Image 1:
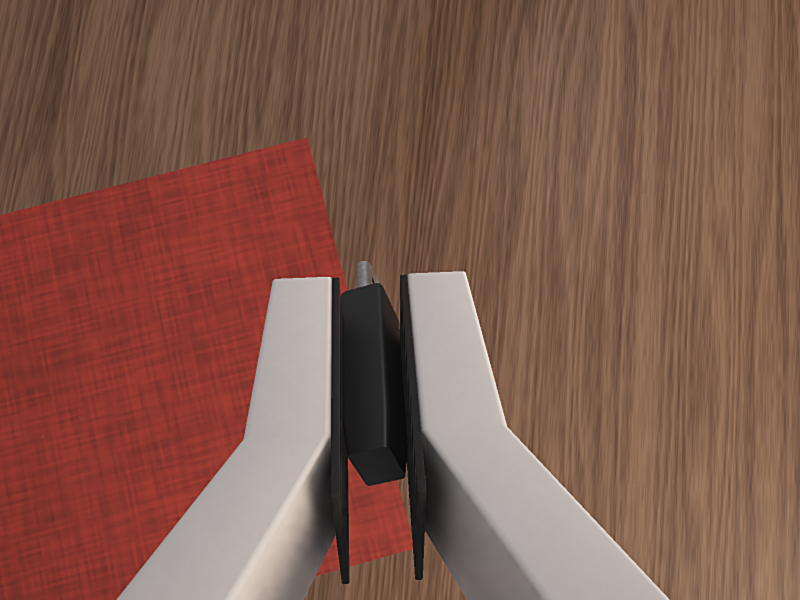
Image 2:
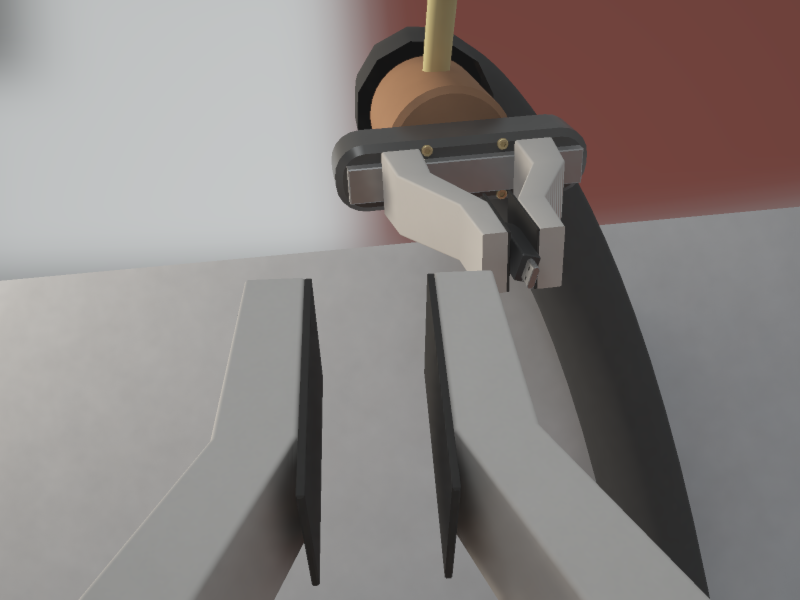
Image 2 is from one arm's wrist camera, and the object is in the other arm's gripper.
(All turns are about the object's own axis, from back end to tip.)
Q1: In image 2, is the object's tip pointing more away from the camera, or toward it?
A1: toward

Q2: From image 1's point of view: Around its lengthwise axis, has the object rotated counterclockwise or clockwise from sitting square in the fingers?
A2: counterclockwise

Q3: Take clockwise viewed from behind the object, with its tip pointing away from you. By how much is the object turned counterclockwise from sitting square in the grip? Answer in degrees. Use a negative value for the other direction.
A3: 17

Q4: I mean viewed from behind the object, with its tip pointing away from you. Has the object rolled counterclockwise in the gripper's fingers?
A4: yes
